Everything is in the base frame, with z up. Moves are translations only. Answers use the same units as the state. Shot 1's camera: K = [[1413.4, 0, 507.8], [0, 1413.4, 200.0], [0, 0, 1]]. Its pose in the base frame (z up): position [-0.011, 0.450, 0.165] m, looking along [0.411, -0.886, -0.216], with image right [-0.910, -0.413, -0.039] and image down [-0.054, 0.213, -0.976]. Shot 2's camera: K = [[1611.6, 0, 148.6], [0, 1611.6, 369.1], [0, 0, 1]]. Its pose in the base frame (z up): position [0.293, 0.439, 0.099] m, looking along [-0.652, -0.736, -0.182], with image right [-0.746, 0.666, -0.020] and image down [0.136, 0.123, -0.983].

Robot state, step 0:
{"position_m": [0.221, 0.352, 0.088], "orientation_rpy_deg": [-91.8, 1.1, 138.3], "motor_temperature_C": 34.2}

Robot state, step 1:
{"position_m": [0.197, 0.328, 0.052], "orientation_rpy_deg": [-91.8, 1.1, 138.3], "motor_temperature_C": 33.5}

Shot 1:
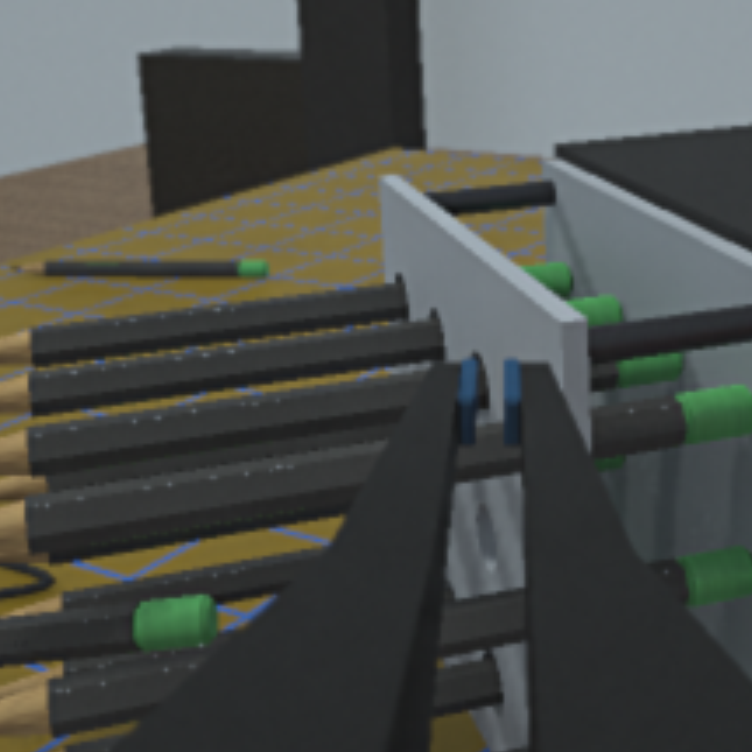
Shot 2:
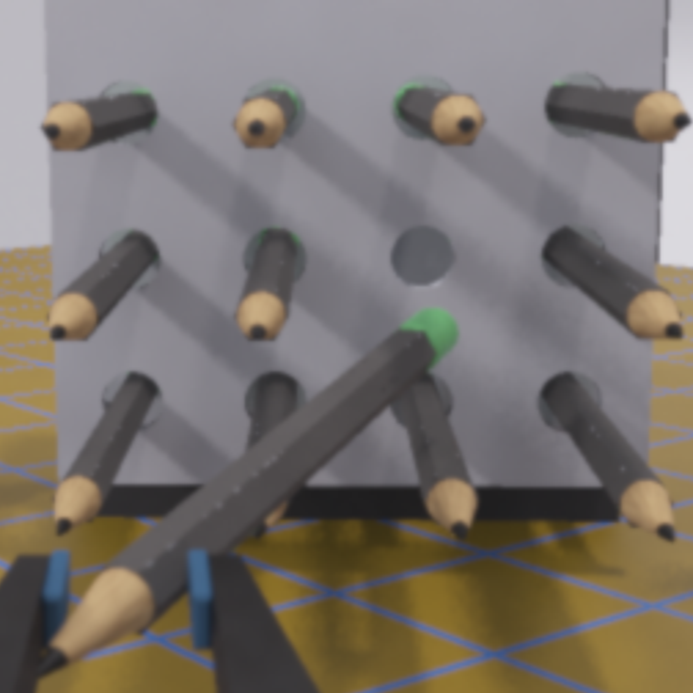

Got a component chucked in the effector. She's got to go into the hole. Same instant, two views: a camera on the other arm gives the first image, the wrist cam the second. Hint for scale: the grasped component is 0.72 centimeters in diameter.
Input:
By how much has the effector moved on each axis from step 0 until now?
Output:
[-0.024, -0.024, -0.036]
